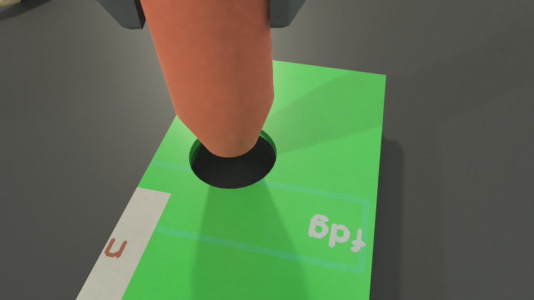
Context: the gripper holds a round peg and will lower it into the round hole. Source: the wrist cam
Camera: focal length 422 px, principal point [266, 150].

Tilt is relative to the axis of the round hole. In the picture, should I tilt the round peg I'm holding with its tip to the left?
Yes
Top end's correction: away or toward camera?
away
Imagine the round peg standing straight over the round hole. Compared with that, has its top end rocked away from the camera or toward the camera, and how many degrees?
Toward the camera, 3 degrees.
